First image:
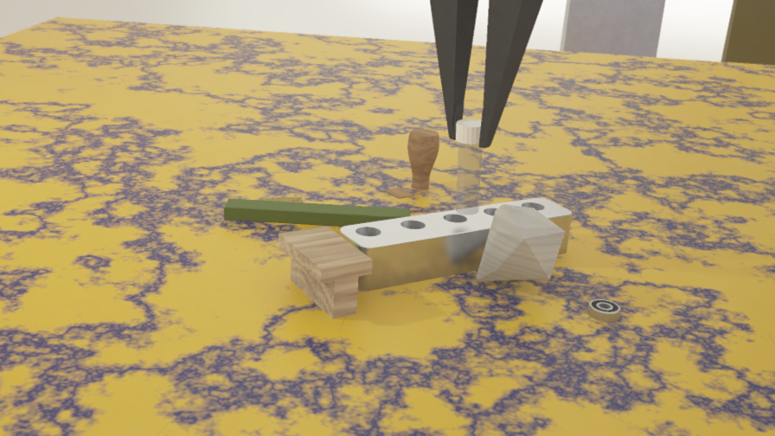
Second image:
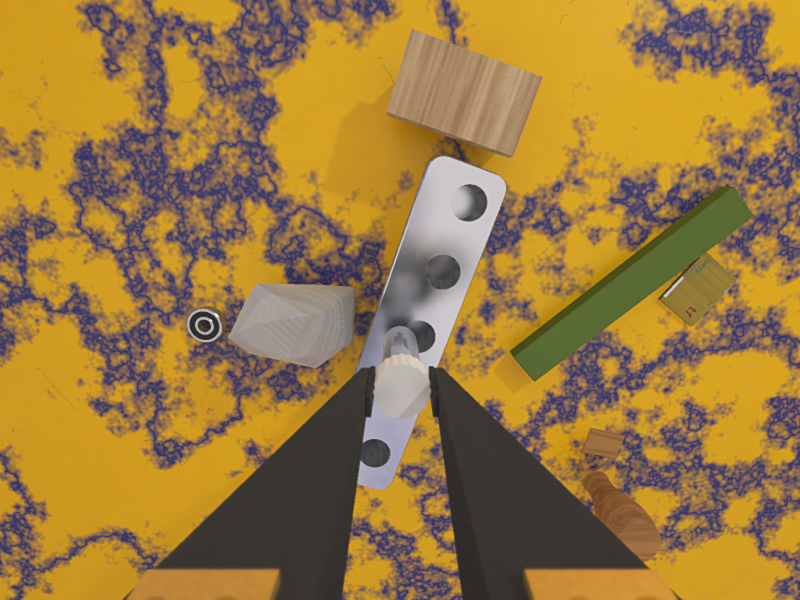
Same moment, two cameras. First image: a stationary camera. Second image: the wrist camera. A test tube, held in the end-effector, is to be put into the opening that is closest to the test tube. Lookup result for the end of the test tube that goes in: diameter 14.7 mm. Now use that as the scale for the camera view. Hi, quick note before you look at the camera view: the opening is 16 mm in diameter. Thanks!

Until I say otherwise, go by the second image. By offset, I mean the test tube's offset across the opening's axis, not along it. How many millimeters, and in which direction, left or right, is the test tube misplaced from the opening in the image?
9 mm, left
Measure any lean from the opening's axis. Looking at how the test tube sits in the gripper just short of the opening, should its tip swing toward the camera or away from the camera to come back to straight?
Its tip should swing 3° toward the camera.
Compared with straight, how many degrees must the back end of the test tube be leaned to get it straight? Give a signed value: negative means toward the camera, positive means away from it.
+3°
